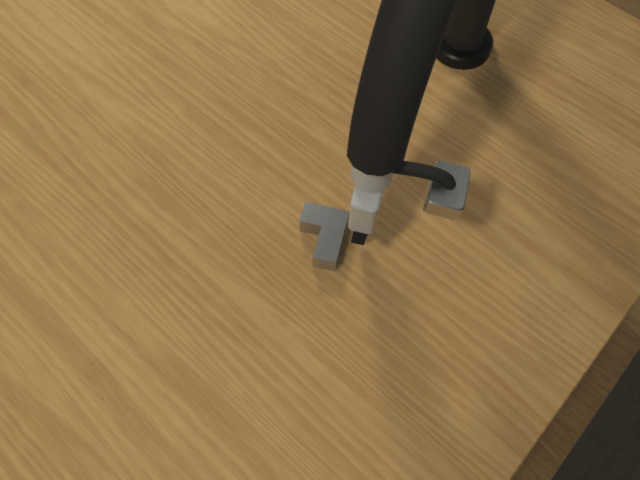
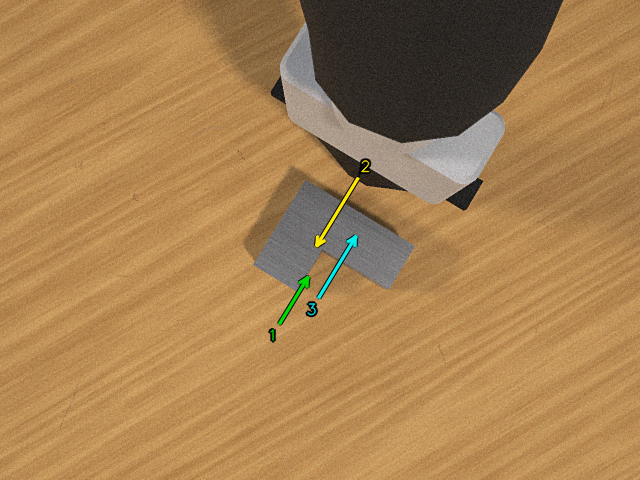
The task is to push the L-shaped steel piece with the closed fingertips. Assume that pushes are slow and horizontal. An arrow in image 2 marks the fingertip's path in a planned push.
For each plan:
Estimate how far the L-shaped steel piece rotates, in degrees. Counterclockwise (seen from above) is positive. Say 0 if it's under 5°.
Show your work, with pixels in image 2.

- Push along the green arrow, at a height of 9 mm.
Center of mass: [330, 242]
Path: [279, 323] to [307, 277]
Looking along the push, its line passes 1 mm left of the center of mass.
That leaves almost no lever to turn it.
Answer: 0
